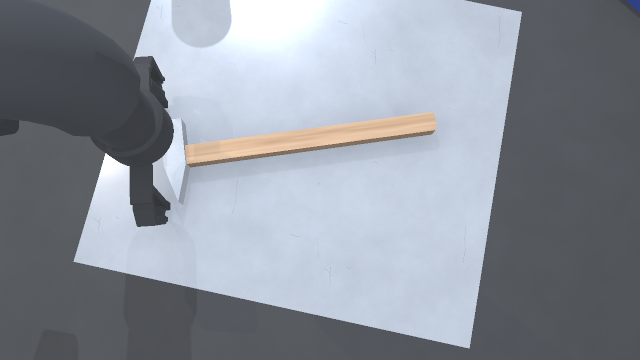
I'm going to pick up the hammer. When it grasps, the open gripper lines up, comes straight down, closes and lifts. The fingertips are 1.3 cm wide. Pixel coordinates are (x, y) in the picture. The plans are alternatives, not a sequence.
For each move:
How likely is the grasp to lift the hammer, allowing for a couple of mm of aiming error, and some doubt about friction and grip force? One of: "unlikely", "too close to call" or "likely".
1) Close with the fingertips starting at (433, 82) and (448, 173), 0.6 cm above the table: unlikely
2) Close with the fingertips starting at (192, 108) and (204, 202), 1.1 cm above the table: likely
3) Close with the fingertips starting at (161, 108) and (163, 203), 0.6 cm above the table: unlikely
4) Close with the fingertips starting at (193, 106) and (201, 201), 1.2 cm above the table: likely
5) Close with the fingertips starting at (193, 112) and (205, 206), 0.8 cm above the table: likely
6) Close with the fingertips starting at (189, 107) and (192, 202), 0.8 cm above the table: too close to call
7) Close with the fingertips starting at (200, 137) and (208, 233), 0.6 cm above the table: likely
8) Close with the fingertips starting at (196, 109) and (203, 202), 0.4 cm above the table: likely
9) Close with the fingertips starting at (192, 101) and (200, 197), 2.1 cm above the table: unlikely
